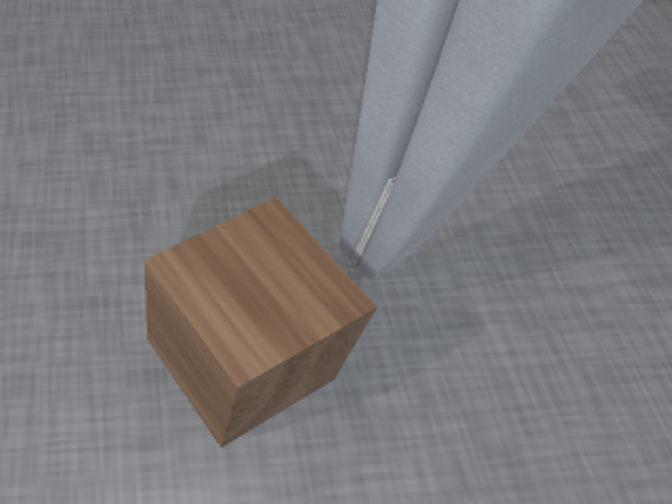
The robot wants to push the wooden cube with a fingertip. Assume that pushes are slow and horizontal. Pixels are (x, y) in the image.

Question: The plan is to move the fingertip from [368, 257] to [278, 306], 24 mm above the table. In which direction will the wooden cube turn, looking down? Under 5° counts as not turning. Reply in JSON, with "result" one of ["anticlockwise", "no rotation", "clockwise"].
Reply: {"result": "no rotation"}
